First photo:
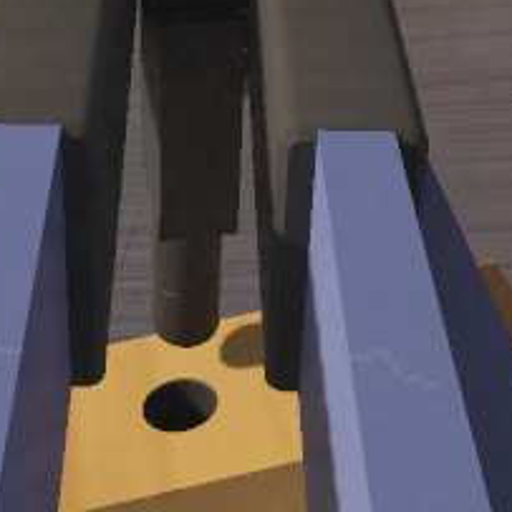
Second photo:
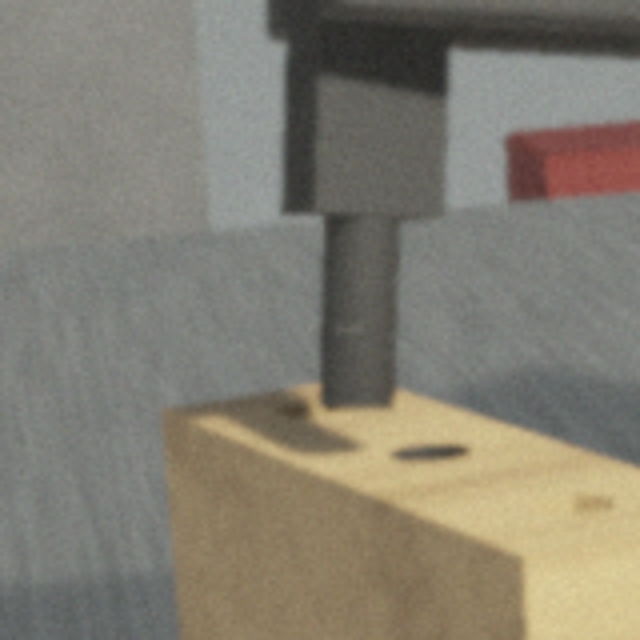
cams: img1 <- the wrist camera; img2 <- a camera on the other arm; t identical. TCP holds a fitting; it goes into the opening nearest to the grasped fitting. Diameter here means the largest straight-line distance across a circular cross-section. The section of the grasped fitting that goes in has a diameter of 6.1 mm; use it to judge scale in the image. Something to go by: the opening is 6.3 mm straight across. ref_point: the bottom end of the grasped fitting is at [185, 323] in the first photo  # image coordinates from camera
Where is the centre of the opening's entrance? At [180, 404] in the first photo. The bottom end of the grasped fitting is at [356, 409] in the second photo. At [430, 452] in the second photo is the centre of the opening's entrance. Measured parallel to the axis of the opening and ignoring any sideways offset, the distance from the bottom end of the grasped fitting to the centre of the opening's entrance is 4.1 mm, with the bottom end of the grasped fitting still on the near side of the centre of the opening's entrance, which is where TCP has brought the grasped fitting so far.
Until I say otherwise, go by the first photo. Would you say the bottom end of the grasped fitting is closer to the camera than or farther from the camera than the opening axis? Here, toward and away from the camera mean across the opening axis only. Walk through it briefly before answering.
The first photo: bottom at [185, 323], opening at [180, 404]
The second photo: bottom at [356, 409], opening at [430, 452]
Let g be the gap along the axis, d the offset away from the first photo's camera, and s the offset to the right in the first photo
s ≈ 1.8 mm
In the first photo it looks 6.6 mm out along the axis: 0.77 g + 0.64 d - 0.01 s = 6.6
In the second photo it looks 3.8 mm out along the axis: 0.98 g - 0.09 d + 0.2 s = 3.8
Solving: g = 4.0 mm, d = 5.5 mm
Final answer: farther

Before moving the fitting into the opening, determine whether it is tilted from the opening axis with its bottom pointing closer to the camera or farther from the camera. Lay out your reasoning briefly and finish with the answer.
If it were straight, the fitting would be seen about 53° from end-on
It's seen about 44° from end-on
Its back end leans 53 - 44 = 9° closer to the camera, so its bottom points farther from the camera
Final answer: farther

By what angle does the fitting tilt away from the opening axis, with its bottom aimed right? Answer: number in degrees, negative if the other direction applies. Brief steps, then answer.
Bottom at [185, 323]
30 mm back along its center line: [189, 45]
If it were straight, that would be at [130, 22]
The difference has a component of 52.5 px right
At about 12.36 px/mm, that's 52.5 / 12.36 = 4.2 mm
Its back end leans asin(4.2 / 30) = 8° that way, so its bottom points left
Final answer: -8

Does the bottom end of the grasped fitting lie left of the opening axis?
no

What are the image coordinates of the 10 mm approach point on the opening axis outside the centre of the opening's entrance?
[162, 309]

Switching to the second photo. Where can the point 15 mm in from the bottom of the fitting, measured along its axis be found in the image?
[362, 218]

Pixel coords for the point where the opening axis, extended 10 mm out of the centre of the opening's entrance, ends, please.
[423, 329]

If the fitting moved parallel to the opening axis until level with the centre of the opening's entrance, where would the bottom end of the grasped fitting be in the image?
[359, 459]

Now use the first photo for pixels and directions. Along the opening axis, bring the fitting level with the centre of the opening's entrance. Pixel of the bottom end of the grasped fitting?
[192, 360]
